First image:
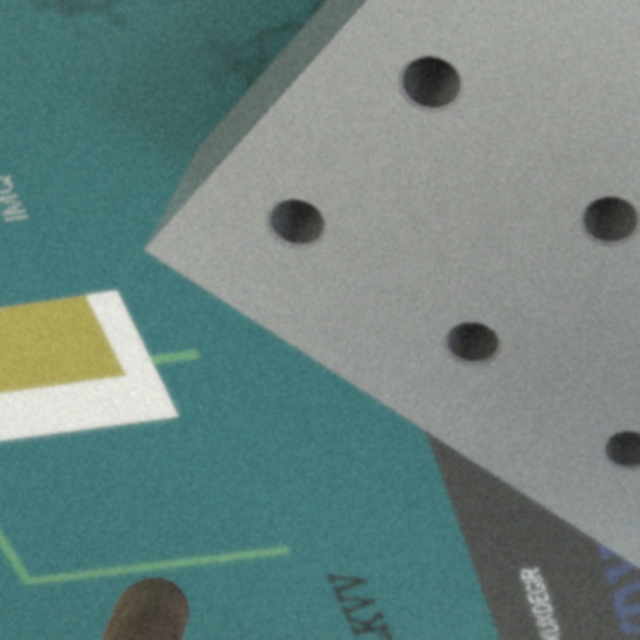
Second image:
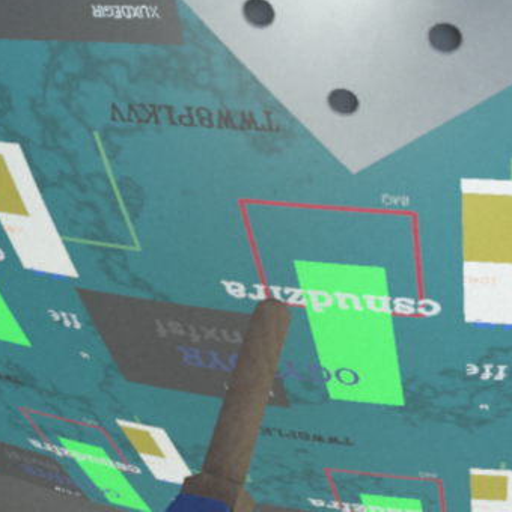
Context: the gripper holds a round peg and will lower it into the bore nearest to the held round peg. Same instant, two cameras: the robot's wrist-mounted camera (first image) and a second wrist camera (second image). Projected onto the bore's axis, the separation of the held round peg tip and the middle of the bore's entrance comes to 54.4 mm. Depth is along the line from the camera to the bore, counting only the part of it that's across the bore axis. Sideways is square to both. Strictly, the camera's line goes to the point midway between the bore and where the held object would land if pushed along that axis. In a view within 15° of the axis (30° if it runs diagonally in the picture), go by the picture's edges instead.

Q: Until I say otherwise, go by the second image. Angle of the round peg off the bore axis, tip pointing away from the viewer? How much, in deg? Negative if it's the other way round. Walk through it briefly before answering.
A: If it were straight, the round peg would be seen about 54° from end-on
It's seen about 54° from end-on
Its back end leans 54 - 54 = 0°
=> 0
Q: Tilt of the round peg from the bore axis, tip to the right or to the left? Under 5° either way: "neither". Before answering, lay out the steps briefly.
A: Tip at (276, 302)
30 mm back along its center line: (225, 466)
If it were straight, that would be at (225, 466)
The difference has a component of 0.0 px to the right
At about 7.41 px/mm, that's 0.0 / 7.41 = 0.0 mm
Its back end leans asin(0.0 / 30) = 0° that way
=> neither
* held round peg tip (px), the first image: (162, 586)
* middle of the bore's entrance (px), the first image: (296, 224)
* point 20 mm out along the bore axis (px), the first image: (257, 328)
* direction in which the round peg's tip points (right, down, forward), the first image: [0.02, -0.54, 0.84]
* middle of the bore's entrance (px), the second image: (342, 102)
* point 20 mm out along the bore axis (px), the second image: (320, 163)
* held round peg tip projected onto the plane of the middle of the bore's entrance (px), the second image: (345, 103)
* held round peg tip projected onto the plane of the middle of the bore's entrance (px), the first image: (295, 228)
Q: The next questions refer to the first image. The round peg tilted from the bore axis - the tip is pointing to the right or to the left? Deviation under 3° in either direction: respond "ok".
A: ok
